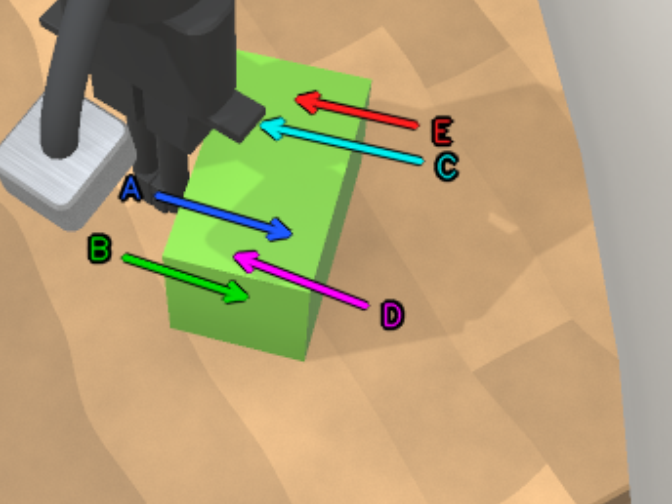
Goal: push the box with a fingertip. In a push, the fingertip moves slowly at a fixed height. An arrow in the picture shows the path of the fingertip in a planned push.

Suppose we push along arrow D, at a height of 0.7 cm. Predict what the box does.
It slides, and turns clockwise by about 40° (seen from above).
